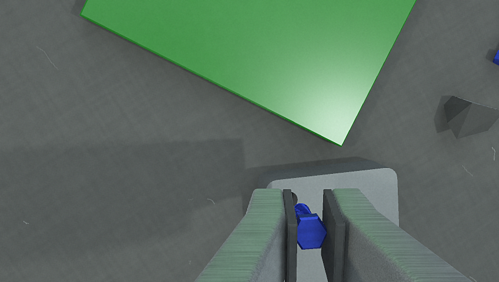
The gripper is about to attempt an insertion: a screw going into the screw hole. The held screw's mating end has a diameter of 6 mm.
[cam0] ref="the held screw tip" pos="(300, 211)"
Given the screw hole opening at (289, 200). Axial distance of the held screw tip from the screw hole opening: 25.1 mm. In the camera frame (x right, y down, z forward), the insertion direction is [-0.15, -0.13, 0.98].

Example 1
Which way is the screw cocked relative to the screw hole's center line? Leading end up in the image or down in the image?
Down
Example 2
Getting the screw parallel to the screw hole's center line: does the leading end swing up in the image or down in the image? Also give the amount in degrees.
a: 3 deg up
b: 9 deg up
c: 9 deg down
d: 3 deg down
a
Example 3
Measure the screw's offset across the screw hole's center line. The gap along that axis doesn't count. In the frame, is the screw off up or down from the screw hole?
up
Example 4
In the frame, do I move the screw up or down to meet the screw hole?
down
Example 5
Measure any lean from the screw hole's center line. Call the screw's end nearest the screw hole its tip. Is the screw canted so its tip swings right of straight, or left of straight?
Right
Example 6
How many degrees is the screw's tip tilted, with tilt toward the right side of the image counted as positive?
9°
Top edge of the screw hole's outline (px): (289, 191)
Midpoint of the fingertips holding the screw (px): (306, 222)
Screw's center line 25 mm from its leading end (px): (308, 229)
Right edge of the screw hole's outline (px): (297, 199)
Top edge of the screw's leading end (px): (300, 202)
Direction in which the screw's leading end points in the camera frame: [0.01, -0.08, 1.00]
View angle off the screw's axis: 13 deg
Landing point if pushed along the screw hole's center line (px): (285, 194)
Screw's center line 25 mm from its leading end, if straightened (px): (322, 234)
